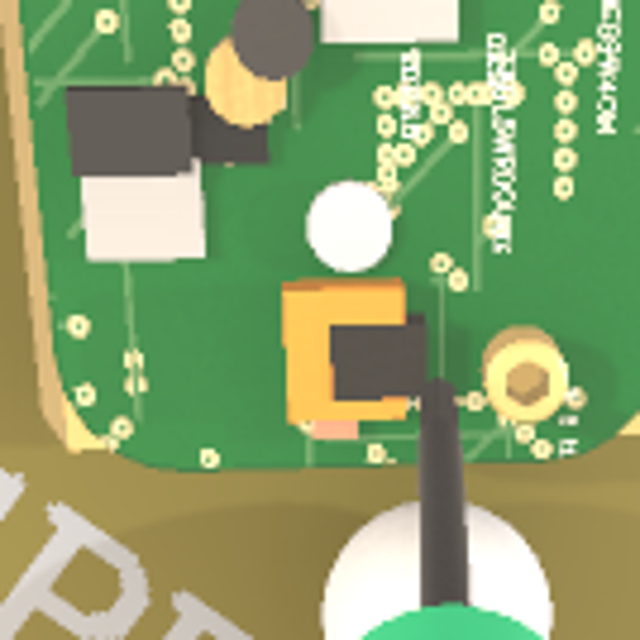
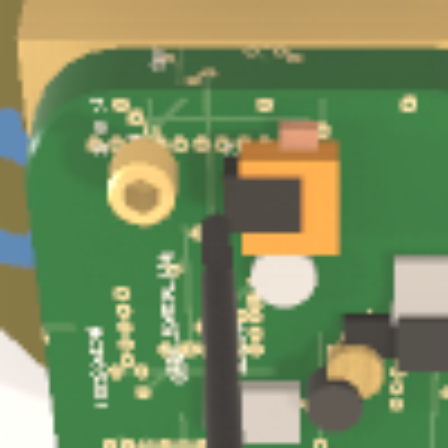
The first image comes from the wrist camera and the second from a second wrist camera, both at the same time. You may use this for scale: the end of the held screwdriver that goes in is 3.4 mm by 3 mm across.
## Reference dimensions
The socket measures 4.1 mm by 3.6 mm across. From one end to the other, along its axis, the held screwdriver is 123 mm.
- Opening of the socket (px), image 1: [527, 383]
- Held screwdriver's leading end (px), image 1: [438, 396]
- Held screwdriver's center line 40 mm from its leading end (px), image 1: [445, 596]
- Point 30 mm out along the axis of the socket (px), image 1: [570, 498]
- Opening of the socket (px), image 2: [141, 197]
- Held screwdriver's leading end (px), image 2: [216, 226]
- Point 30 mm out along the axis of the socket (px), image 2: [122, 373]
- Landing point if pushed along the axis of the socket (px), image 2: [217, 201]
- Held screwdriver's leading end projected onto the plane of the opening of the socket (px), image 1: [434, 380]

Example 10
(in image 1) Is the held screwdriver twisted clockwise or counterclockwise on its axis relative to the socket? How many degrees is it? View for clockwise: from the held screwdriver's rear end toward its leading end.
Can't tell exactly from this view: somewhere between 10° clockwise and 19° counterclockwise. A closer look or another angle would help.

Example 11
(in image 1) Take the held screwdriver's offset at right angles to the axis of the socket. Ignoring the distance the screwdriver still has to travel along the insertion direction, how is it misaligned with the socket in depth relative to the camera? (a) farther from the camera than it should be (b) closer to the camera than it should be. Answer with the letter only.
b

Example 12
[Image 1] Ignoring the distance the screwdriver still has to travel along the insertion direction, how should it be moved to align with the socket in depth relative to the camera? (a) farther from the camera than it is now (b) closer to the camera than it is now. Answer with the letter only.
a

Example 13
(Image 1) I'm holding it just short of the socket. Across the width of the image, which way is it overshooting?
To the left.

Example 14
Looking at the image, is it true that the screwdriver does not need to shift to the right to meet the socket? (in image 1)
No

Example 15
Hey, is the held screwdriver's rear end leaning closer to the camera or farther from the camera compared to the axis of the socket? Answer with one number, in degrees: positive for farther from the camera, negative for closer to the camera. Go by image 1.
2

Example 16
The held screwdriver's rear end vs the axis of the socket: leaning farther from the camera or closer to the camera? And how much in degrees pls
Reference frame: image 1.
Farther, 2°

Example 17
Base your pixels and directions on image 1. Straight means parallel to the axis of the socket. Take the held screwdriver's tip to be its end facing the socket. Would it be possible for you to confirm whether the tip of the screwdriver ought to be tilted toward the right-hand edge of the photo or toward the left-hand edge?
It ought to be tilted toward the left-hand edge.

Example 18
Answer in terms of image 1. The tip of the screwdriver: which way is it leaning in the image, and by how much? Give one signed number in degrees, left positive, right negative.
-4°

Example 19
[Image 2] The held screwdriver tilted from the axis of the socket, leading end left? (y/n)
Yes

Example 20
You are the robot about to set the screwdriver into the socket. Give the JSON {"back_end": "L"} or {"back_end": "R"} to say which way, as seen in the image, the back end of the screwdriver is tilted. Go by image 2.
{"back_end": "R"}
